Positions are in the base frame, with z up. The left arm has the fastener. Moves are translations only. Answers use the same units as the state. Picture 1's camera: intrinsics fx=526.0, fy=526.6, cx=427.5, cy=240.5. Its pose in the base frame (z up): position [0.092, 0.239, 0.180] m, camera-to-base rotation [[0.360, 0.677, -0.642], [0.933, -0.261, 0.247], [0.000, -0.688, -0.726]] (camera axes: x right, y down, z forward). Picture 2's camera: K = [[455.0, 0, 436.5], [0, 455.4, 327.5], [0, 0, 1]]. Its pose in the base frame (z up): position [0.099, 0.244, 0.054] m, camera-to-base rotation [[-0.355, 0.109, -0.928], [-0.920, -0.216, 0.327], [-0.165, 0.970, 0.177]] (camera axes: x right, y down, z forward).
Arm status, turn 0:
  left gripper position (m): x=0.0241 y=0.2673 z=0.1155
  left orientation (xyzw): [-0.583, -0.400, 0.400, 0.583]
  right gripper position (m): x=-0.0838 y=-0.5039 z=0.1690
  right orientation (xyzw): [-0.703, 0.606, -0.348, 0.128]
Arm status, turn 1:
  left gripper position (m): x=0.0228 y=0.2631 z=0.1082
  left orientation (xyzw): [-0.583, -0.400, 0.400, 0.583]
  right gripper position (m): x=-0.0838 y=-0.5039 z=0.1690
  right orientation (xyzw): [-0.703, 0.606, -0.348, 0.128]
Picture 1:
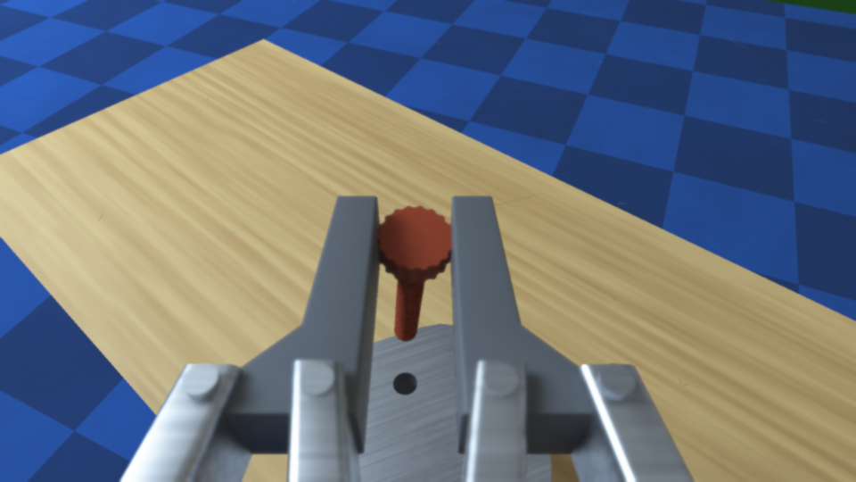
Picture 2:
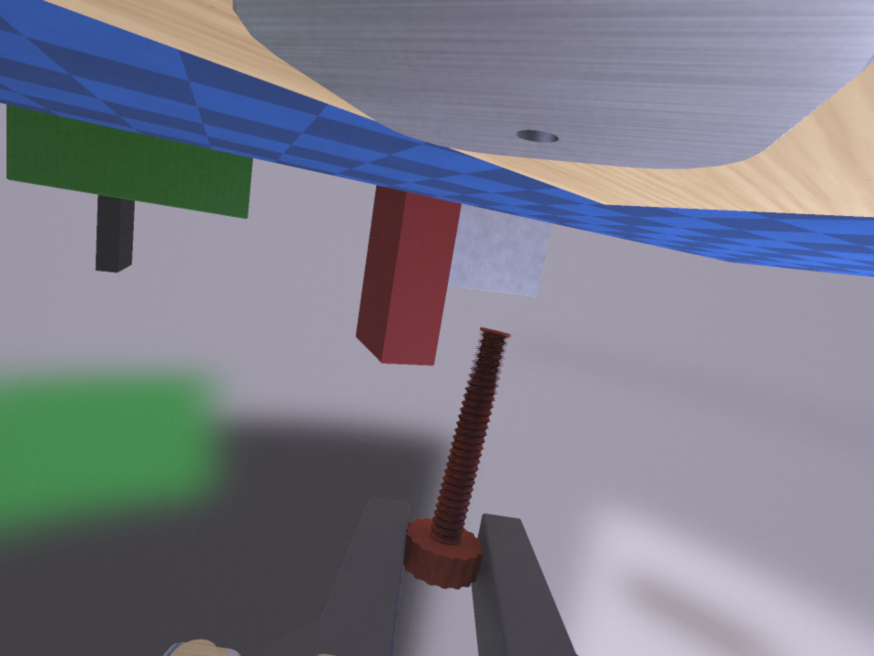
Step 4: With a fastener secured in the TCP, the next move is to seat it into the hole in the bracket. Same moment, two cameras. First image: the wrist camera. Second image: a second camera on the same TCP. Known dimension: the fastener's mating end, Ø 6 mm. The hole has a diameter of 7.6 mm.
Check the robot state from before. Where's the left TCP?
x=0.0228 y=0.2631 z=0.1082
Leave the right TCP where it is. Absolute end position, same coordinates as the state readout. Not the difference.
x=-0.0838 y=-0.5039 z=0.1690
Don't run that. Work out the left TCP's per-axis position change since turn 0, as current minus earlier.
x=-0.0013 y=-0.0042 z=-0.0073
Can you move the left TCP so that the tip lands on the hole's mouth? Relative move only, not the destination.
x=-0.0041 y=0.0002 z=-0.0343
